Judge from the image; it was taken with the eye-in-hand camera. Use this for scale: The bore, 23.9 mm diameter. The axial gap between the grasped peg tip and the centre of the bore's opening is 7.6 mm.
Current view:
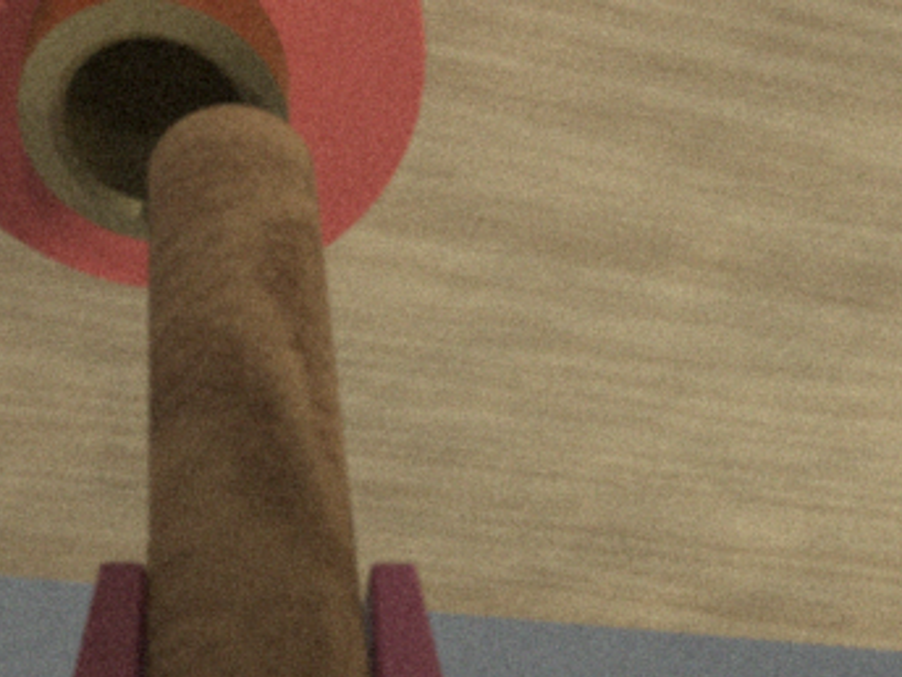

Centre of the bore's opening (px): x=156, y=136
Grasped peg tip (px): x=232, y=183
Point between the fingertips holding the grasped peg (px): x=258, y=587
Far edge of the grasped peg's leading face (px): x=226, y=249
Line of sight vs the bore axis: 38.4°
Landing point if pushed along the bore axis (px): x=232, y=141
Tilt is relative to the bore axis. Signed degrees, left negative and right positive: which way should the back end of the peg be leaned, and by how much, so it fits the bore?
-2.6°
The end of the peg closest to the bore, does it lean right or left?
It leans left.
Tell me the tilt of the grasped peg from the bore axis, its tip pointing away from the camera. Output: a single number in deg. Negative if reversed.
1.5
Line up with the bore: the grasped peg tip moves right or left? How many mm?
Left, 10.0 mm
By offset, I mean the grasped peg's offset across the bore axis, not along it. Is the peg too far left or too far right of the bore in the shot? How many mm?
Right, 10.0 mm
